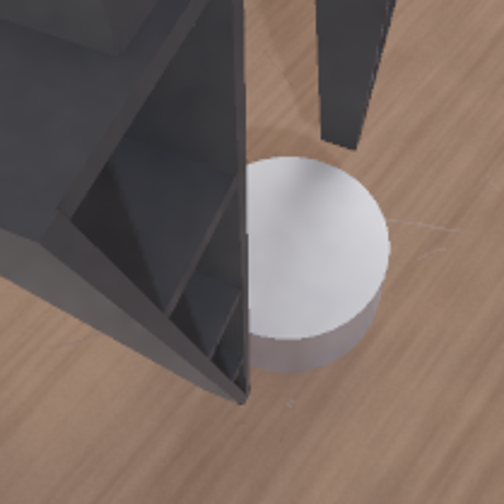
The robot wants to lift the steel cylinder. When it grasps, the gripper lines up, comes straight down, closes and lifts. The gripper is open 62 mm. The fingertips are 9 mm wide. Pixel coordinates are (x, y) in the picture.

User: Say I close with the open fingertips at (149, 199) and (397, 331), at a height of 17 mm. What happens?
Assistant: It's held firmly, and lifts cleanly.
